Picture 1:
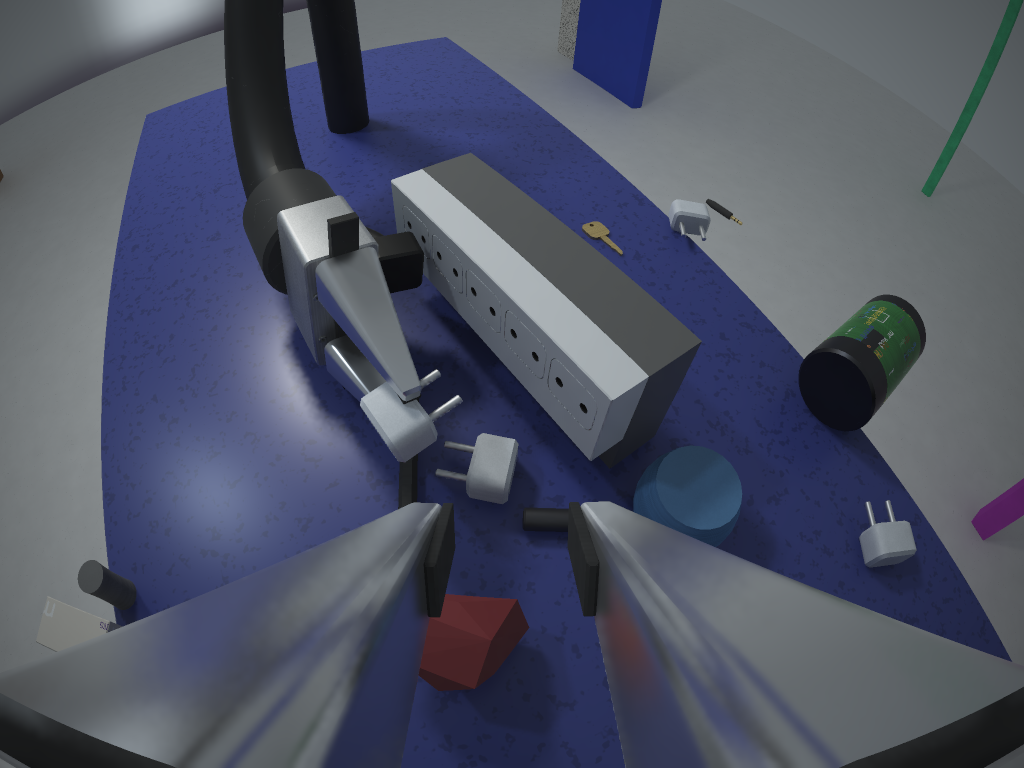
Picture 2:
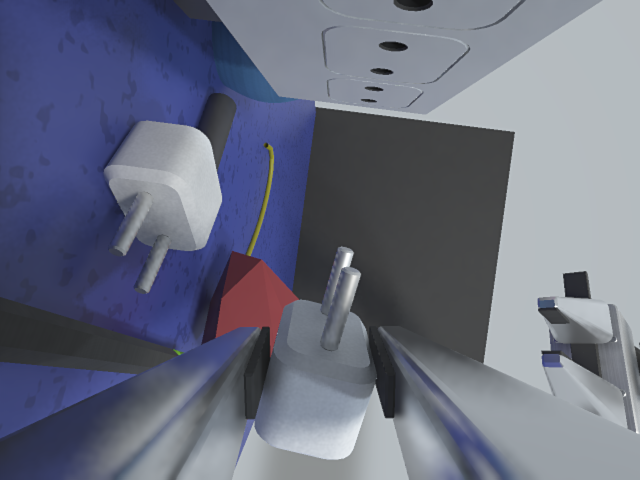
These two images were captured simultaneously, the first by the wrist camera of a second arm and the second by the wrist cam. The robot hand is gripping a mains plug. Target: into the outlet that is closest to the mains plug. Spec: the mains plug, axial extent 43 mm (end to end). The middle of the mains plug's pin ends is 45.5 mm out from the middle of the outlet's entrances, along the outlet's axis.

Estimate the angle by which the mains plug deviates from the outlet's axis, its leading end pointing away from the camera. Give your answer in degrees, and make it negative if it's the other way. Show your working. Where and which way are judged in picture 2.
Leading end at (348, 258)
30 mm back along its center line: (316, 367)
If it were straight, that would be at (332, 372)
The difference has a component of 1.0 px further from the camera
At about 1.99 px/mm, that's 1.0 / 1.99 = 0.5 mm
Its back end leans asin(0.5 / 30) = 1° that way, so its leading end points nearer to the camera
Answer: -1
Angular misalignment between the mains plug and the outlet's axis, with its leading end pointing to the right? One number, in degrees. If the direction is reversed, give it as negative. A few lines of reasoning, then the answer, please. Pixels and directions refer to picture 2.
Leading end at (348, 258)
30 mm back along its center line: (316, 367)
If it were straight, that would be at (332, 372)
The difference has a component of 16.5 px to the left
At about 3.91 px/mm, that's 16.5 / 3.91 = 4.2 mm
Its back end leans asin(4.2 / 30) = 8° that way, so its leading end points to the right
Answer: 8
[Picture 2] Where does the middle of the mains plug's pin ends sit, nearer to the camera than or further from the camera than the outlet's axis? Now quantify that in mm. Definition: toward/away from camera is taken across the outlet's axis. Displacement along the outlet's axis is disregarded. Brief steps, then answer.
Picture 2: leading end at (348, 258), outlet at (386, 60)
Picture 1: leading end at (449, 385), outlet at (524, 345)
Let g be the gap along the axis, d the offset away from picture 2's camera, and s the offset to the right in picture 2
s ≈ -2.1 mm
In picture 2 it looks 43.4 mm out along the axis: 0.96 g + 0.27 d = 43.4
In picture 1 it looks 0.0 mm across the axis (down is positive): 0.8 d - 0.6 s = 0.0
Solving: g = 45.7 mm, d = -1.6 mm
Answer: Nearer, 1.6 mm
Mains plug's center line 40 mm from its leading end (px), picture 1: (383, 430)
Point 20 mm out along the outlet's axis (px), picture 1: (493, 361)
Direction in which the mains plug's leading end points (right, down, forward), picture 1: [0.79, -0.55, 0.27]
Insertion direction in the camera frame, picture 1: [0.81, -0.46, 0.38]
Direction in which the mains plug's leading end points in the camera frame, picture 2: [0.26, -0.94, -0.21]
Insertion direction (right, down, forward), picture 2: [0.13, -0.98, -0.18]
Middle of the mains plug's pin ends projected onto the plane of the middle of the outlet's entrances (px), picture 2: (377, 57)
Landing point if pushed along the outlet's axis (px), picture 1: (522, 345)
